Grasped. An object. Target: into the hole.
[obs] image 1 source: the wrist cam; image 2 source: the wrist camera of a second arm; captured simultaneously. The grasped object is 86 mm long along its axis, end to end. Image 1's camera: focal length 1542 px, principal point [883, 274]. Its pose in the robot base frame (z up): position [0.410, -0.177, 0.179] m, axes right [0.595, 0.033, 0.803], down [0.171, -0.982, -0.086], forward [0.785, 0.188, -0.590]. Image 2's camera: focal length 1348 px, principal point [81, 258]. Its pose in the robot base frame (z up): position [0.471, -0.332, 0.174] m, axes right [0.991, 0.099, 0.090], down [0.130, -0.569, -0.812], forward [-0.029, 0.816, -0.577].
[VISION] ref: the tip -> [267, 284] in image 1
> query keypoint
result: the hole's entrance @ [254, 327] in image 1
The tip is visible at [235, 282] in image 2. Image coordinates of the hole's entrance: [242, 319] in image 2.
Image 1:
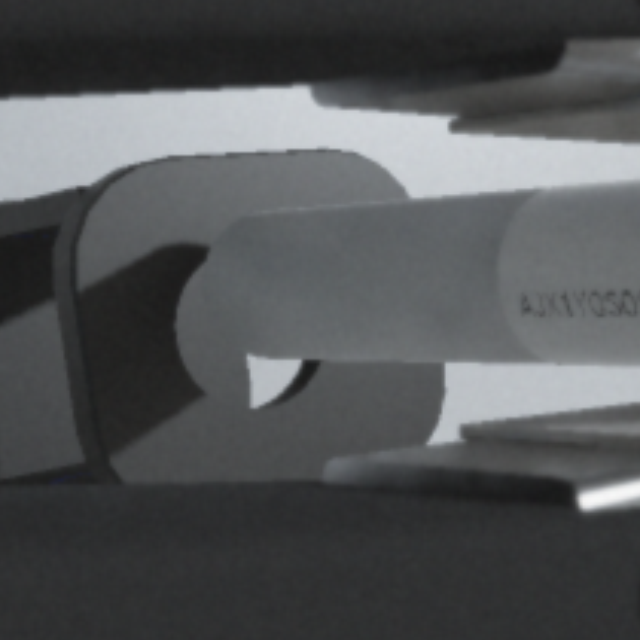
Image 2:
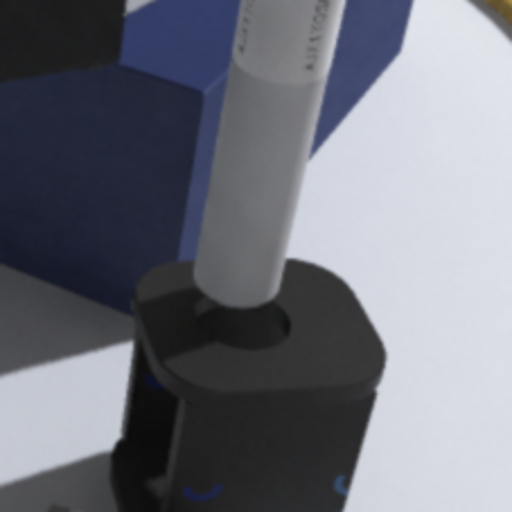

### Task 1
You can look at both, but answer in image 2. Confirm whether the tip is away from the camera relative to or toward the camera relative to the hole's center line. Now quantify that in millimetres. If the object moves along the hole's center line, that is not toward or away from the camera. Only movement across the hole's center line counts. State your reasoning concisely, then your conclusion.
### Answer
Image 2: tip at [235, 282], hole at [242, 319]
Image 1: tip at [267, 284], hole at [254, 327]
Let g be the gap along the axis, d the offset away from image 2's camera, and s the offset to the right in image 2
s ≈ -2.3 mm
In image 2 it looks 5.6 mm out along the axis: 0.8 g + 0.6 d = 5.6
In image 1 it looks -3.9 mm across the axis (down is positive): -0.94 d + 0.35 s = -3.9
Solving: g = 4.5 mm, d = 3.3 mm
Final answer: away, 3.3 mm

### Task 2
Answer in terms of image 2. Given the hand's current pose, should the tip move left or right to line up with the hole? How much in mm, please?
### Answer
right, 2.3 mm

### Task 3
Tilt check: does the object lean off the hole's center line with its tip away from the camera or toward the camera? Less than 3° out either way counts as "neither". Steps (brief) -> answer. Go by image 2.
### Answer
If it were straight, the object would be seen about 55° from end-on
It's seen about 51° from end-on
Its back end leans 55 - 51 = 4° toward the camera, so its tip points away from the camera
Final answer: away
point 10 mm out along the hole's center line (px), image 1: [315, 320]
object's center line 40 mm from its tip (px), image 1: [550, 275]
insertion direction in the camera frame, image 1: [-0.80, 0.09, 0.59]
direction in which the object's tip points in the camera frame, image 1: [-0.80, 0.02, 0.60]
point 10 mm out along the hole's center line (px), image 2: [252, 269]
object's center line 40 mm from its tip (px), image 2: [278, 72]
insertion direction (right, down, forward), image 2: [-0.09, 0.81, 0.58]
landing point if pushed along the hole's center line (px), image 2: [231, 304]
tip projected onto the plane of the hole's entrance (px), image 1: [240, 288]
